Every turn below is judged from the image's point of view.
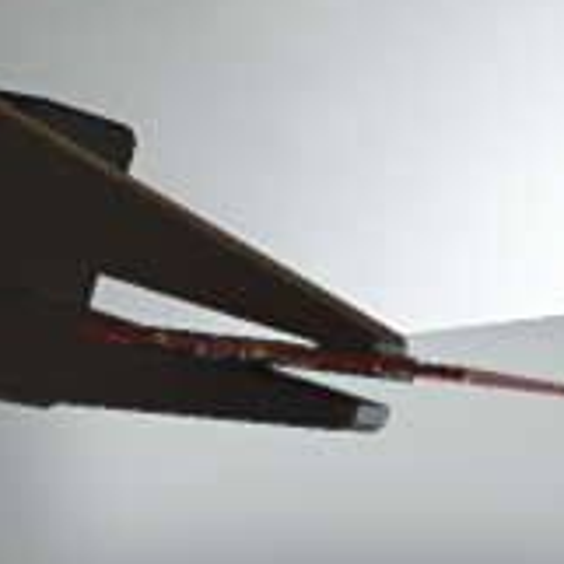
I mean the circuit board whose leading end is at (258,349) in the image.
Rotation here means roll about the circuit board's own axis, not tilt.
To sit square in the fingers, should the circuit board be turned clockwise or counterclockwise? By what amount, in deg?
clockwise, 10 degrees
